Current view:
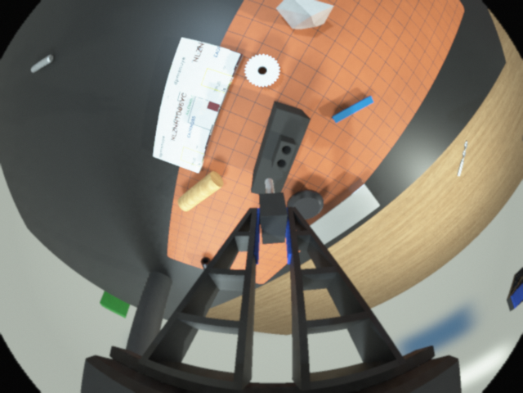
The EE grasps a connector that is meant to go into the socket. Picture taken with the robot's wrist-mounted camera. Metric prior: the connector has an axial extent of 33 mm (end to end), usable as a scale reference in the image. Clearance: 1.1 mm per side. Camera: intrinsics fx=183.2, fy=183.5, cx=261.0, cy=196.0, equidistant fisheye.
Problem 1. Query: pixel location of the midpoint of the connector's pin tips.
(269, 188)
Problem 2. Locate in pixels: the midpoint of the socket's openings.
(283, 157)
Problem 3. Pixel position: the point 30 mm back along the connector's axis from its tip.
(273, 226)
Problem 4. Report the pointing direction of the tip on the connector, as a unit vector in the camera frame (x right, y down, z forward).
[-0.04, -0.69, 0.72]
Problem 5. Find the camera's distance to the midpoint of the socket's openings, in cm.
14.0 cm
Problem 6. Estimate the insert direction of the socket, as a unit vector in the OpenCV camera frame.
[0.02, -0.61, 0.79]
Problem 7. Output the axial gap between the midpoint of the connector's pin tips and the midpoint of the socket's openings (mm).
30.5 mm
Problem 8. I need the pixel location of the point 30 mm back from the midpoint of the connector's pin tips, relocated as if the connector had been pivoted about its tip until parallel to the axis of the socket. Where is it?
(270, 222)
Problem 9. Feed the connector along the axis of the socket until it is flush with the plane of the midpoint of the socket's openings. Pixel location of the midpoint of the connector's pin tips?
(268, 165)
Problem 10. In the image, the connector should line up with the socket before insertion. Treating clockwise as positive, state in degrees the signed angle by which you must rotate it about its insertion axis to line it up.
+18°
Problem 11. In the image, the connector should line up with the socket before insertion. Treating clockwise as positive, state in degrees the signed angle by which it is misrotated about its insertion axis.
-18°
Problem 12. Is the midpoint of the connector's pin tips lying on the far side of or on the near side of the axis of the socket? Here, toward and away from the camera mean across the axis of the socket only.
Far side
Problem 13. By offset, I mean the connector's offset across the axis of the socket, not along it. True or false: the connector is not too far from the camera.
False
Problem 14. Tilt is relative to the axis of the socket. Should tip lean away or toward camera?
away
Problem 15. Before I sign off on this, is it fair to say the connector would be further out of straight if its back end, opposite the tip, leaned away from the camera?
Yes
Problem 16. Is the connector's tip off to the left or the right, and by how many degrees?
The left, 3°
